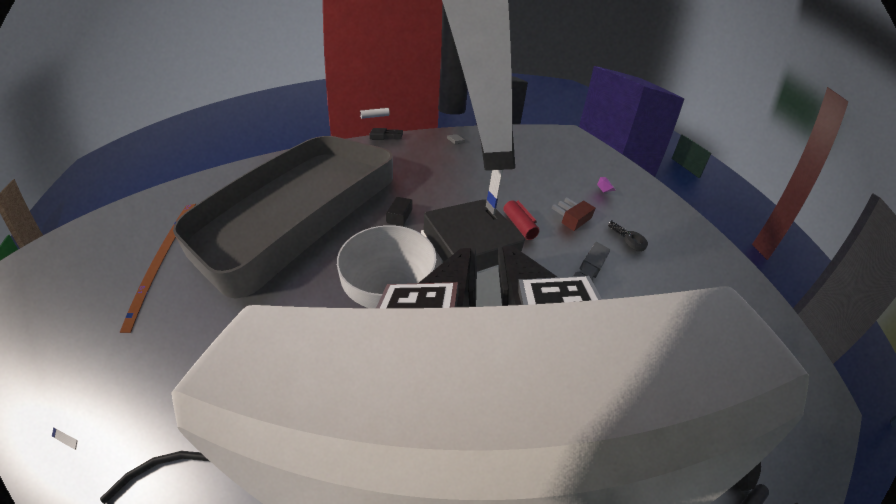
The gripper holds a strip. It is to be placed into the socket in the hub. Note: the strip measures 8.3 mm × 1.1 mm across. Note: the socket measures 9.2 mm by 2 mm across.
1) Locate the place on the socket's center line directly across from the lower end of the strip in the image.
(492, 206)

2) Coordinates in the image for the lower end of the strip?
(490, 210)

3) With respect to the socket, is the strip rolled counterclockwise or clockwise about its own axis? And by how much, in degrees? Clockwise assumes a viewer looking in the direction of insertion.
Hard to tell from this view: somewhere between 13° clockwise and 15° counterclockwise. I'd look again from closer, or from another side.

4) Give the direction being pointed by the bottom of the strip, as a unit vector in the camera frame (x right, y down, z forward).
[-0.07, 0.73, 0.68]

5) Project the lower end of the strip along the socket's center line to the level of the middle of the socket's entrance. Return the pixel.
(488, 217)

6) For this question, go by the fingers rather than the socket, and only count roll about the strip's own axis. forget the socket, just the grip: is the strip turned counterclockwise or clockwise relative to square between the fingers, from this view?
counterclockwise

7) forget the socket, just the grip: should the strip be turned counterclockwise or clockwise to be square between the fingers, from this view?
clockwise

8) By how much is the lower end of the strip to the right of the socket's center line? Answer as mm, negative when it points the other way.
-1

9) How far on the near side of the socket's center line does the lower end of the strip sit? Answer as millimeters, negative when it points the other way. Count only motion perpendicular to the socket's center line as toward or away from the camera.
4

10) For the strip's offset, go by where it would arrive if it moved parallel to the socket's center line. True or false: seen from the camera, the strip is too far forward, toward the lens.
True

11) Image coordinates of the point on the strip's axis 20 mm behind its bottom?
(496, 177)

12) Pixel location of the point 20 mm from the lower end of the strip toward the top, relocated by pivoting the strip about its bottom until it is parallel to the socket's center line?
(496, 177)

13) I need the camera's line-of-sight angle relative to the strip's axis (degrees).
56°

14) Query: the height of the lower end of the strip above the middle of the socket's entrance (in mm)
5 mm

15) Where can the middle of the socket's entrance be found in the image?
(490, 214)
